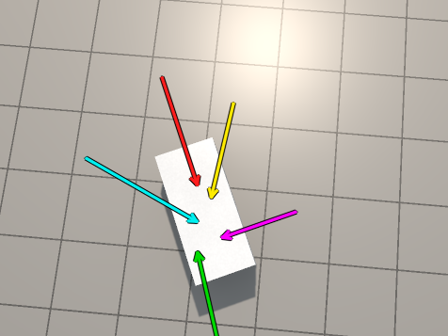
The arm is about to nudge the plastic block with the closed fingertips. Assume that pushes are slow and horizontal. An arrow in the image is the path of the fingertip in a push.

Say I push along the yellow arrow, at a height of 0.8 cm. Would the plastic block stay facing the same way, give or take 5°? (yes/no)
no
